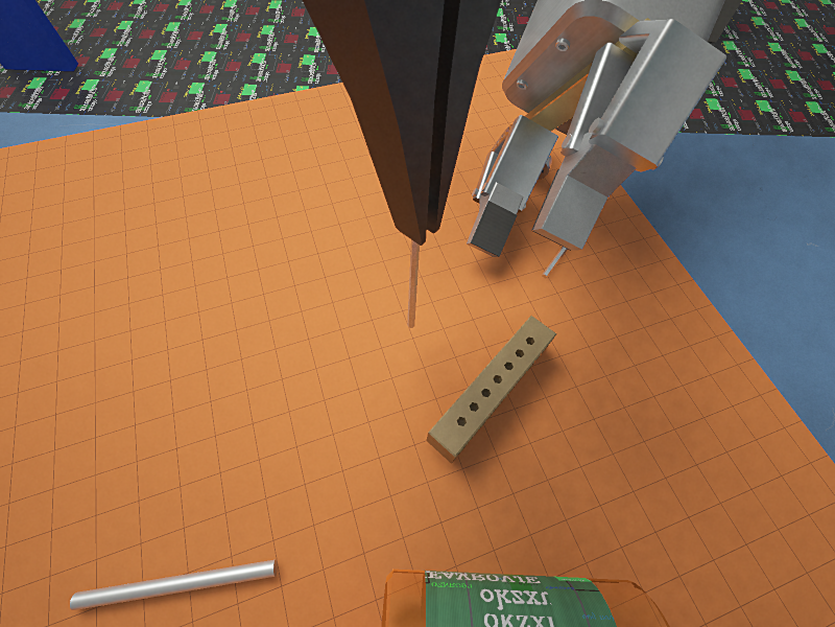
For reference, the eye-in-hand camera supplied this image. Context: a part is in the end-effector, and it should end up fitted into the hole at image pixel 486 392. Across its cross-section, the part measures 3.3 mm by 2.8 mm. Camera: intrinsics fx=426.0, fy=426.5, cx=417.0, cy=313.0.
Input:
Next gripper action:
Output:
Swing the part's rear end 3 degrees right and 19 degrees to the near side, pivoting on its leading end. Move the part 37.3 mm right and 19.9 mm to the near side. Then push it straight in.
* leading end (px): (410, 326)
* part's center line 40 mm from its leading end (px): (415, 249)
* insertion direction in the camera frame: [-0.03, 0.47, 0.88]
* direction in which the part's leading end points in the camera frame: [-0.05, 0.73, 0.68]
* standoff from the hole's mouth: 4.0 mm
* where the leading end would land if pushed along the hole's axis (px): (410, 330)
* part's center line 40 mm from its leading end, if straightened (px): (412, 275)
